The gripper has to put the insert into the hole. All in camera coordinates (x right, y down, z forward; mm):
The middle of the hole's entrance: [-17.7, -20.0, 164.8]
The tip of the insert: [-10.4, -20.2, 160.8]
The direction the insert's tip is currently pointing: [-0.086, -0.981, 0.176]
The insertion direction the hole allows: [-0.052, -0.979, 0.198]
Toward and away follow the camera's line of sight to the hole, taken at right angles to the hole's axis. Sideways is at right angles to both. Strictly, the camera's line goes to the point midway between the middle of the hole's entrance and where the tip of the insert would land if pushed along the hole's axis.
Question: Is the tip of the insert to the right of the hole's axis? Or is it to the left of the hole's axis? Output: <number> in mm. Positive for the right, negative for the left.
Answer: +6.9
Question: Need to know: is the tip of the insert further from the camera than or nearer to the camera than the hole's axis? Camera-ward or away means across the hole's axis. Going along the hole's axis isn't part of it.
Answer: Nearer
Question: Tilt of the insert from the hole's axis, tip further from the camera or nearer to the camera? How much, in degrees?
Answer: Nearer, 1 deg
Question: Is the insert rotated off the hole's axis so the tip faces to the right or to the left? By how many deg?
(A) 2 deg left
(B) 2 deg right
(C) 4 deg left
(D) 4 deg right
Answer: A
